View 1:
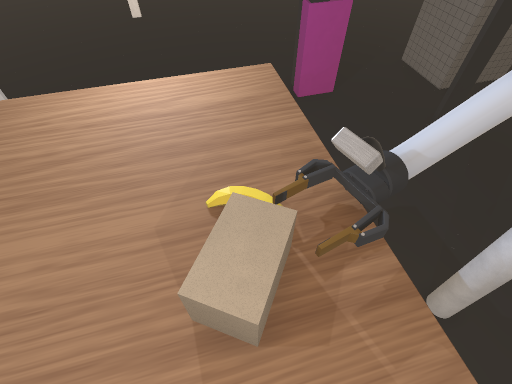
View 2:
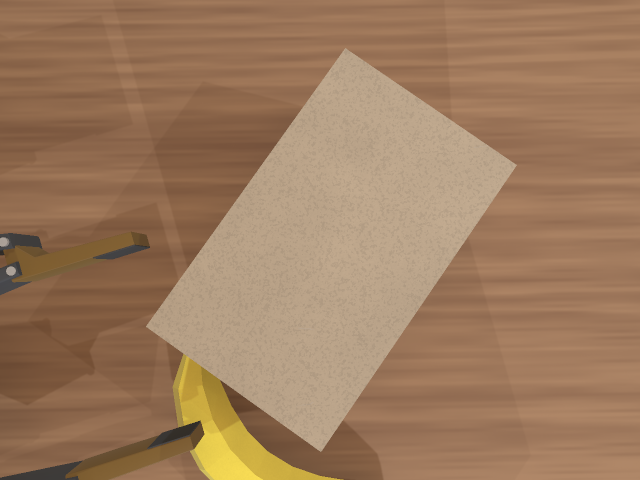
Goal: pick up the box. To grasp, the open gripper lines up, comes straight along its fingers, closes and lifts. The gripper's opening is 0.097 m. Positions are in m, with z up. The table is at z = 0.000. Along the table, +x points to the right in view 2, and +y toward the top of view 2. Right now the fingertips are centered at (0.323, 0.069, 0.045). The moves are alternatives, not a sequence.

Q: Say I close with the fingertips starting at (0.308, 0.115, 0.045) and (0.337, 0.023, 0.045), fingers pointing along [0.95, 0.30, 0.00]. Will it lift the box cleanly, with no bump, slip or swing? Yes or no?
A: No

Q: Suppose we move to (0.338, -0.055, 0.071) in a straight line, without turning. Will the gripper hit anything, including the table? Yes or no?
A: No

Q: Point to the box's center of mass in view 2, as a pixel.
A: (330, 249)

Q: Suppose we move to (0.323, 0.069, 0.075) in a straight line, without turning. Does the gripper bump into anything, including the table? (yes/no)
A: no
